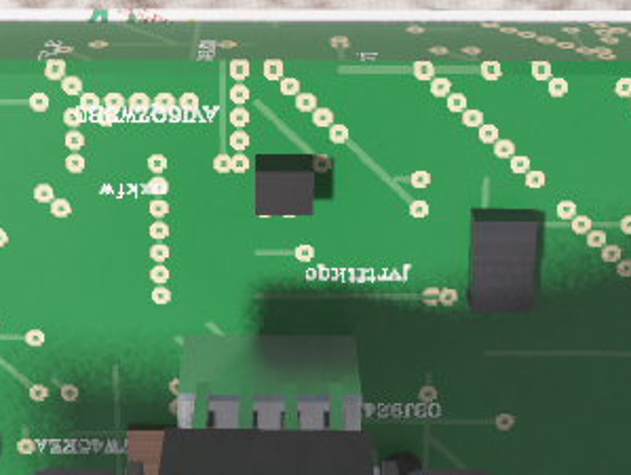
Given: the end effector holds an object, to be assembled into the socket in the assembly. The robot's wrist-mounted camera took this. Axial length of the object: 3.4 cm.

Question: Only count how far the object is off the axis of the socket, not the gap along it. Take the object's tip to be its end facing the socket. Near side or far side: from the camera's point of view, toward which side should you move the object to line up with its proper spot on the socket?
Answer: Far side
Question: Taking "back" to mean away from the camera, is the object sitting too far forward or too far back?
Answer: too far forward
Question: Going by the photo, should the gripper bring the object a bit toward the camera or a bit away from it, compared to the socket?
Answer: A bit away from the camera, 3 mm.
